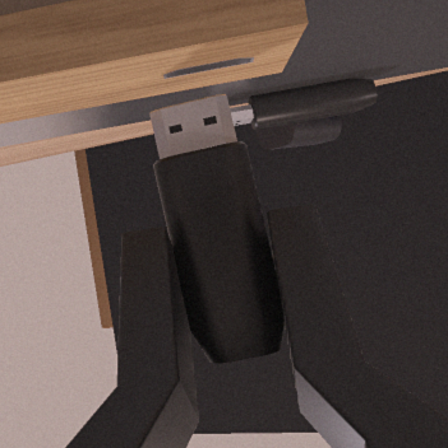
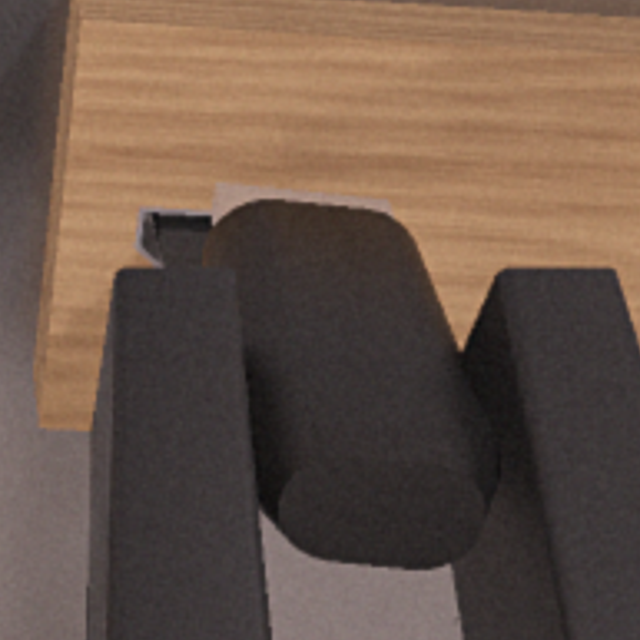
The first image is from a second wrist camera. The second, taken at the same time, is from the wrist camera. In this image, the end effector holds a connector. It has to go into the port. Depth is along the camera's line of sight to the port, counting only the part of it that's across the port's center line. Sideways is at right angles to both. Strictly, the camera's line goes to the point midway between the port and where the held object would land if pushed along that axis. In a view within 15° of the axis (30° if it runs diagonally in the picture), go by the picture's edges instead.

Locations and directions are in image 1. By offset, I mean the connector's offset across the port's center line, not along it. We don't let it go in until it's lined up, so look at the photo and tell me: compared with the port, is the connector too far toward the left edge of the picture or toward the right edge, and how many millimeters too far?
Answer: Toward the left edge, 4.6 mm
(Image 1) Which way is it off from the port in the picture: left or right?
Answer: Left
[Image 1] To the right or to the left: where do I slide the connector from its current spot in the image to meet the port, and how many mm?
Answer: To the right, 4.6 mm
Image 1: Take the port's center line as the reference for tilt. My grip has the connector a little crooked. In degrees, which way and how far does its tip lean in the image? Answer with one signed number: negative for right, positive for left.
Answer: 3°
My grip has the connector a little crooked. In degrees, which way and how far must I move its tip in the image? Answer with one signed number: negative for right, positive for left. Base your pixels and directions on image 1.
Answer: -3°
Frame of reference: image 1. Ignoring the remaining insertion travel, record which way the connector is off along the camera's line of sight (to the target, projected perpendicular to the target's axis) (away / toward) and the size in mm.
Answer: Away, 5.1 mm
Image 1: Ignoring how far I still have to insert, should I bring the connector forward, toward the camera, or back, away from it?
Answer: I should bring it forward.
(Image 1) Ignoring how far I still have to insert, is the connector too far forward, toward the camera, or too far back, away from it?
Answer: It's too far back.
